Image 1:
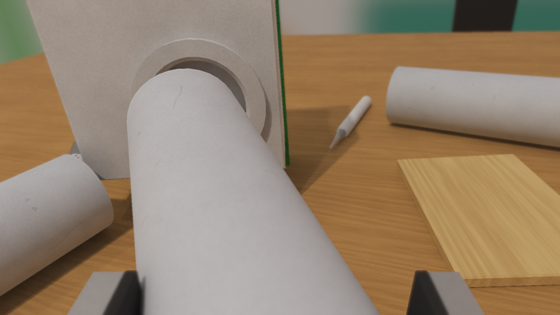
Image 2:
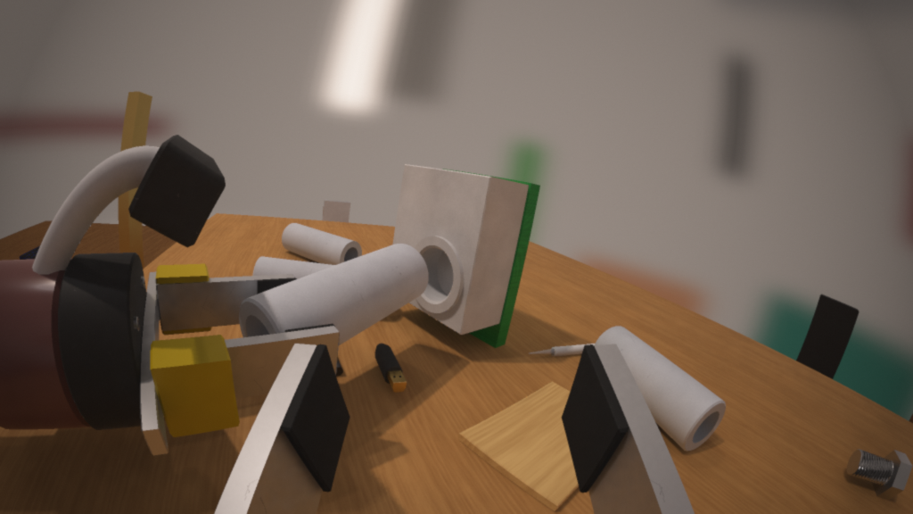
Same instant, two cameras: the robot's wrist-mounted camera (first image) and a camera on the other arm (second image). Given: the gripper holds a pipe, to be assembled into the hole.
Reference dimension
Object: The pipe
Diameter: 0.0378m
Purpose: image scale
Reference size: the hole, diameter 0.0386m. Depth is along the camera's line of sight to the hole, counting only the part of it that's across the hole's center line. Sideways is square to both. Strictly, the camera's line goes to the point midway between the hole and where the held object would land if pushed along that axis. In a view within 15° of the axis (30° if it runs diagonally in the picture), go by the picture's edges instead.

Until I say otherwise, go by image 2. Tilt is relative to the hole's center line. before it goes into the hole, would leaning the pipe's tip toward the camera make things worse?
no

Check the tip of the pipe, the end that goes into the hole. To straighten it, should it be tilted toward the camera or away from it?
Toward the camera

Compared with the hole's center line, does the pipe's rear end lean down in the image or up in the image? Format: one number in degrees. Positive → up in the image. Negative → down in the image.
-13

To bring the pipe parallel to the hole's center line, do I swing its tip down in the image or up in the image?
Down

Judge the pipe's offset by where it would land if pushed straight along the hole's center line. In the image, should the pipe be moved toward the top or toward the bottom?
Bottom

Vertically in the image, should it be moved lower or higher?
Lower

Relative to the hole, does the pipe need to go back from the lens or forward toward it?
Back from the lens, 3.1 mm.
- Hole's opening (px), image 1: (199, 108)
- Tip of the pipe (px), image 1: (185, 122)
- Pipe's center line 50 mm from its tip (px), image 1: (217, 211)
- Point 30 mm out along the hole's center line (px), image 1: (182, 138)
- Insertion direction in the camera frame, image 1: [0.00, -0.47, 0.88]
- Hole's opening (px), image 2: (432, 274)
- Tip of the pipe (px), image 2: (403, 271)
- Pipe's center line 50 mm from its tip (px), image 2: (351, 296)
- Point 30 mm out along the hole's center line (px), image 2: (398, 278)
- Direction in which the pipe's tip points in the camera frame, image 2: [0.44, -0.23, 0.87]
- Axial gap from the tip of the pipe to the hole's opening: 27.3 mm
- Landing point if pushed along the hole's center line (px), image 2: (434, 269)
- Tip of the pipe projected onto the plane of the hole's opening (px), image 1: (200, 97)
